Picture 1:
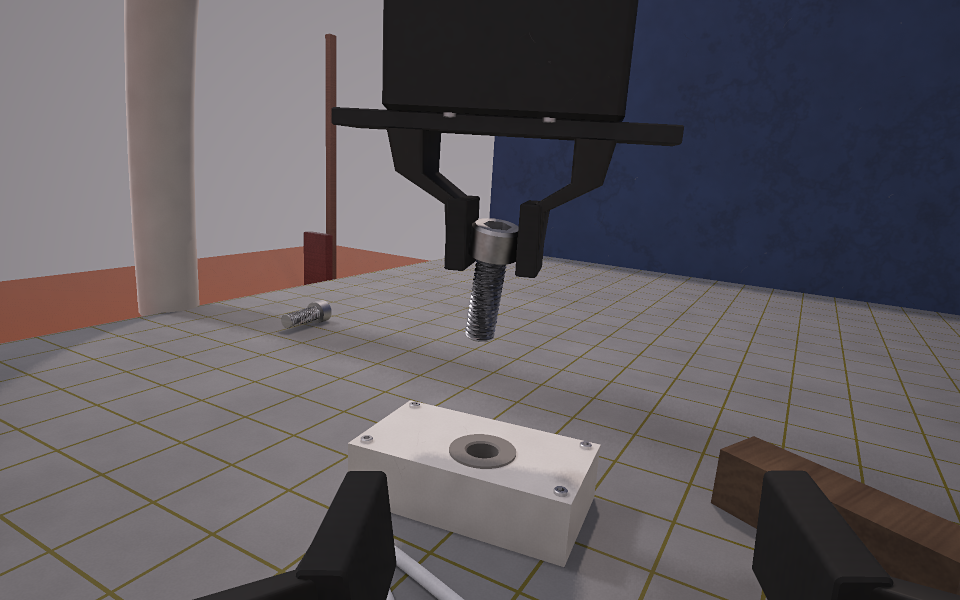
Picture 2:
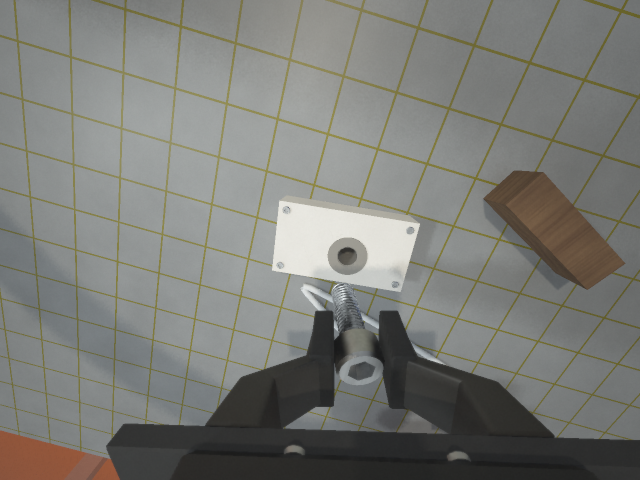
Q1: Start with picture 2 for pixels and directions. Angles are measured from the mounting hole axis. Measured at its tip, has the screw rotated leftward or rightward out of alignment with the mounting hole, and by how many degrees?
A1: Leftward, 7°
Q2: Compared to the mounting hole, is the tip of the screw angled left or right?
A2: Left.
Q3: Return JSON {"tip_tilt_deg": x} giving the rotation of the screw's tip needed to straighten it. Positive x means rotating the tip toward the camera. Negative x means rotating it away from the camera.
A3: {"tip_tilt_deg": -11}
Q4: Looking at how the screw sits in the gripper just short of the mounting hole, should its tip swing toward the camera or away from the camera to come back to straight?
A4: Its tip should swing 11° away from the camera.
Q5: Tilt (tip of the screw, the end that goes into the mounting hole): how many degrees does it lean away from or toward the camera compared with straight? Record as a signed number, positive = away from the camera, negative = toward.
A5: -11°
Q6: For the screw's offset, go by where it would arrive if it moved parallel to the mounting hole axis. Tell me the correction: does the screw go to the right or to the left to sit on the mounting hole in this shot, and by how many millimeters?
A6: To the right, 5 millimeters
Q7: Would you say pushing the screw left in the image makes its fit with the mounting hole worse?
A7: Yes
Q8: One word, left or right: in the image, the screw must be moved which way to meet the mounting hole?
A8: right
